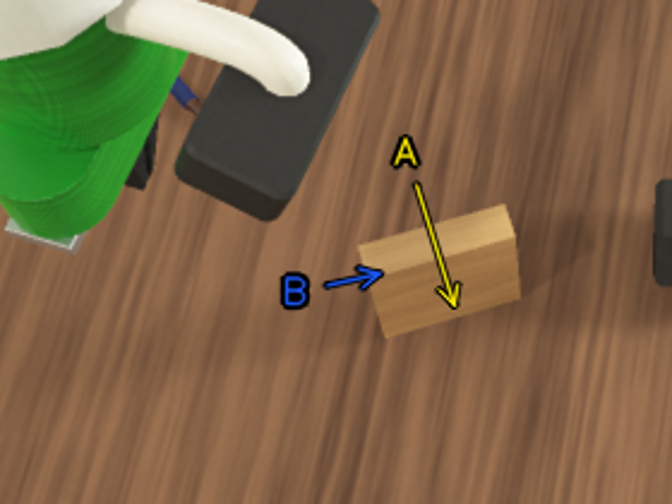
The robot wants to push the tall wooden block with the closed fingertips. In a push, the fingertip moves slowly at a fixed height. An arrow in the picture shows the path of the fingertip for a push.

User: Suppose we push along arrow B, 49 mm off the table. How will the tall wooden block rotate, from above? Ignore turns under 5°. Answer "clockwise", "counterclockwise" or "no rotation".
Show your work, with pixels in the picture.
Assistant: The push goes from (326, 285) to (379, 274).
In the picture, it goes mostly right.
The center of mass is at (442, 273). Projected to the push's height, it's at (440, 259).
The push's line passes through the center of mass.
Pushing right, through the center of mass, slides it with almost no turn.
Answer: no rotation
